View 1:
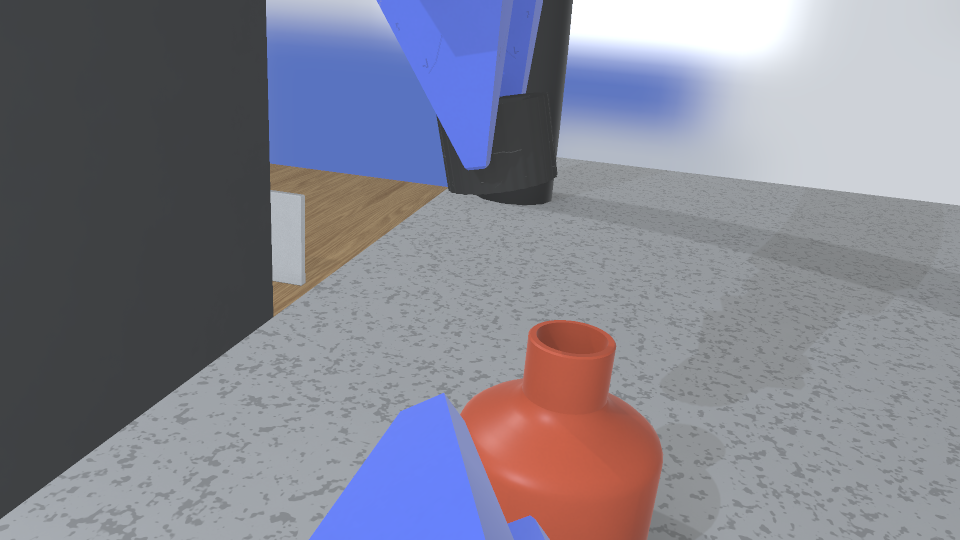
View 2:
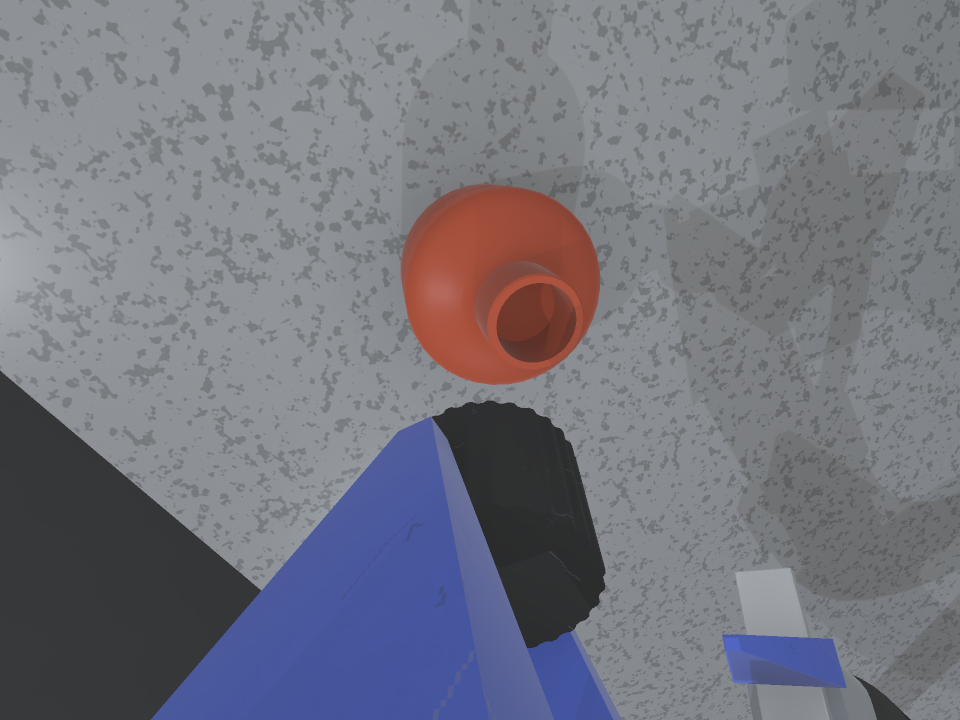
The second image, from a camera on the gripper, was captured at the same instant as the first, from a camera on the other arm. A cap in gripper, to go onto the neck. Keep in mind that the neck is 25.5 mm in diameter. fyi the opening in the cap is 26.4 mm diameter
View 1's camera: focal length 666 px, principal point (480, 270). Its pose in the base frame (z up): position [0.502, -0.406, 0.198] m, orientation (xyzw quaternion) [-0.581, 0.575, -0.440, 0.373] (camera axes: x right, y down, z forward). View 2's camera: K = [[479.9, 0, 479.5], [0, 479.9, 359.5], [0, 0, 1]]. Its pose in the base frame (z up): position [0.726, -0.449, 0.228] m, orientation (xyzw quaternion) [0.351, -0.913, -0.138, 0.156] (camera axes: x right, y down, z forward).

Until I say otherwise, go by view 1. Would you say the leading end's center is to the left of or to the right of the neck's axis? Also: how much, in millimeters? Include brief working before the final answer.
Leading end at (502, 181), neck at (572, 337)
Gap along the axis ≈ 42.9 mm
Pushed straight on, it lands at (489, 323)
Its miss has a component of 84.1 px left
Scale that way ≈ 3.42 px/mm
Offset = 84.1 / 3.42 = 24.6 mm
Final answer: 24.6 mm left

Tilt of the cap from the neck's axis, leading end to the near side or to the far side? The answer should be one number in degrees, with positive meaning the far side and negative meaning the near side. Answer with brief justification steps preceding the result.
Leading end at (502, 181)
10 mm back along its center line: (497, 145)
If it were straight, that would be at (506, 145)
The difference has a component of 0.0 px to the far side
At about 0.64 px/mm, that's 0.0 / 0.64 = 0.0 mm
Its back end leans asin(0.0 / 10) = 0° that way
Final answer: 0

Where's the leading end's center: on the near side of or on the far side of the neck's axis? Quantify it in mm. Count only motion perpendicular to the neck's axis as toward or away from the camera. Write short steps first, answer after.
View 1: leading end at (502, 181), neck at (572, 337)
View 2: leading end at (488, 473), neck at (536, 324)
Let g be the gap along the axis, d the offset away from view 1's camera, and s the offset to the right in view 1
s ≈ -24.6 mm
In view 1 it looks 39.4 mm out along the axis: 0.91 g + 0.41 d + 0.03 s = 39.4
In view 2 it looks 12.3 mm out along the axis: 0.42 g - 0.9 d + 0.13 s = 12.3
Solving: g = 42.9 mm, d = 2.8 mm
Final answer: 2.8 mm to the far side

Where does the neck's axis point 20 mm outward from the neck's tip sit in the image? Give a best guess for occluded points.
(581, 272)

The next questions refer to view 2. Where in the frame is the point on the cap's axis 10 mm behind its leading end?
(489, 518)

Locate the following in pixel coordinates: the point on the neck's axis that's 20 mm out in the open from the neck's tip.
(564, 351)

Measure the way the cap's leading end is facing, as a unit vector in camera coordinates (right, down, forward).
[0.00, -0.48, 0.87]

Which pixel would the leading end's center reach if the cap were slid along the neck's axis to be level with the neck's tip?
(454, 376)
